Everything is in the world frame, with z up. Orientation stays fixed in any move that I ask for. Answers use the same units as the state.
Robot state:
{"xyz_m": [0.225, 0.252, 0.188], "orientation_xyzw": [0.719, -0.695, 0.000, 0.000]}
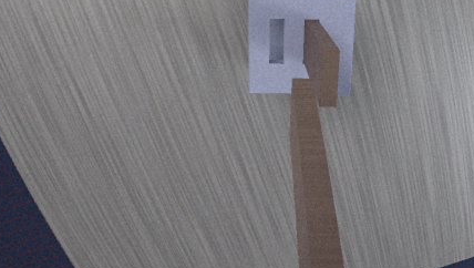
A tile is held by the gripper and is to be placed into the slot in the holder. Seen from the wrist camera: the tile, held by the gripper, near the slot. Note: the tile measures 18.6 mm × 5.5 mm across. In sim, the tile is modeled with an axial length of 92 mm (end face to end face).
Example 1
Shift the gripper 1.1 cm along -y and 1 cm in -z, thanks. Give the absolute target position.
[0.225, 0.241, 0.178]
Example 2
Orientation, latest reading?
[0.719, -0.695, 0.000, 0.000]
